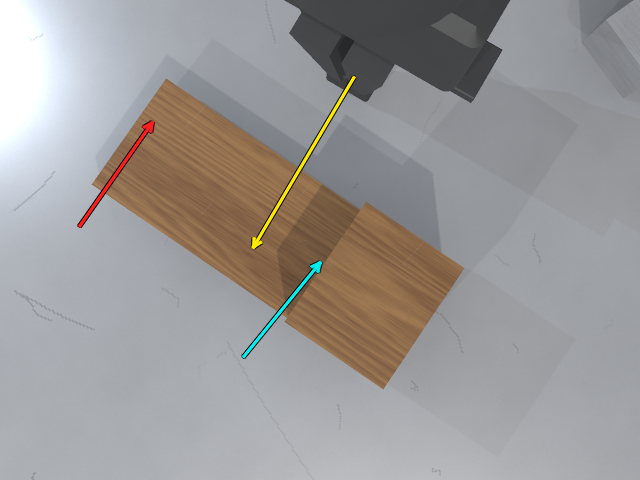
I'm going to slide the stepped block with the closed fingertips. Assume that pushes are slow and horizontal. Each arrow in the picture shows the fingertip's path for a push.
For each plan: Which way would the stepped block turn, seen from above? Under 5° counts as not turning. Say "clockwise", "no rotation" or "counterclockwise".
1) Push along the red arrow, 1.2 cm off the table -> clockwise
